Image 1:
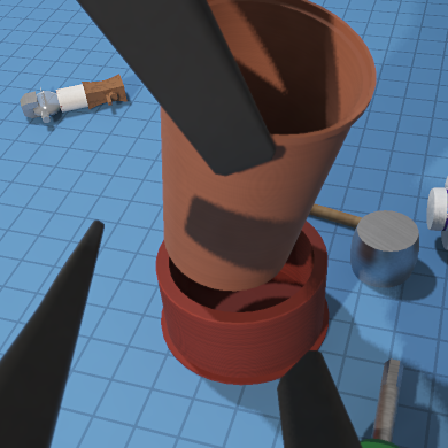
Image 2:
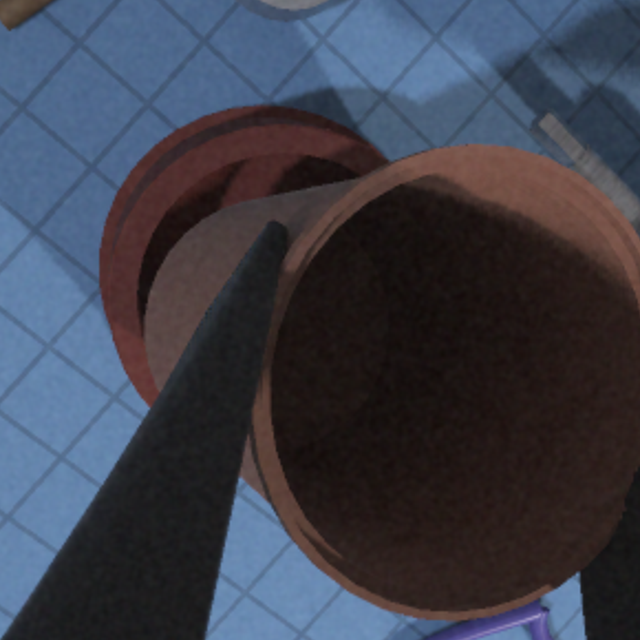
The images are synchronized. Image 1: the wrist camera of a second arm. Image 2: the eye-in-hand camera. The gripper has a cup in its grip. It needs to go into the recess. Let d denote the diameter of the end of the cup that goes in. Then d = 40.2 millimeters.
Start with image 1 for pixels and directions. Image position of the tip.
[227, 237]

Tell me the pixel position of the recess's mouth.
[241, 257]

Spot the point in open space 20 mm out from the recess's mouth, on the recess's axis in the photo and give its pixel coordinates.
[238, 209]

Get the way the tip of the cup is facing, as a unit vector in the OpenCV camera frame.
[-0.12, 0.51, 0.85]

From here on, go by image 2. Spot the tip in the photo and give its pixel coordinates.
[274, 329]

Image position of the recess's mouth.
[288, 301]

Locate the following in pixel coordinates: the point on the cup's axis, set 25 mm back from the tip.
[334, 346]

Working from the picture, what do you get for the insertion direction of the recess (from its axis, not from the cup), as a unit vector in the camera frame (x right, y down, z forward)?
[-0.27, -0.24, 0.93]

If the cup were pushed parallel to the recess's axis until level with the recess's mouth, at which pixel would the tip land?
[269, 319]

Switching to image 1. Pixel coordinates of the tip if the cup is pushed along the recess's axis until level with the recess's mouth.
[228, 254]

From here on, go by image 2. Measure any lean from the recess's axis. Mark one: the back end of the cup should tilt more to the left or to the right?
left

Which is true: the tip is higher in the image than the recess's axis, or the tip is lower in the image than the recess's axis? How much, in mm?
lower, 3 mm

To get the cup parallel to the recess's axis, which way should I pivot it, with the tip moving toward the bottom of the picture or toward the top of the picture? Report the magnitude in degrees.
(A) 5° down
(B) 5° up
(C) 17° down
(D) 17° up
B

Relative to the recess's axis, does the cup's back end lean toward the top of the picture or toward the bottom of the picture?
up

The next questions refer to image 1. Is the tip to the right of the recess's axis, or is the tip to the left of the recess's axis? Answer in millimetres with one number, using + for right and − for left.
-4

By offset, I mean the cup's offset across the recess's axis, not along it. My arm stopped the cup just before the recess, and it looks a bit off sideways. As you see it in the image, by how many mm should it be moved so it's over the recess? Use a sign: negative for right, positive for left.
-4 mm
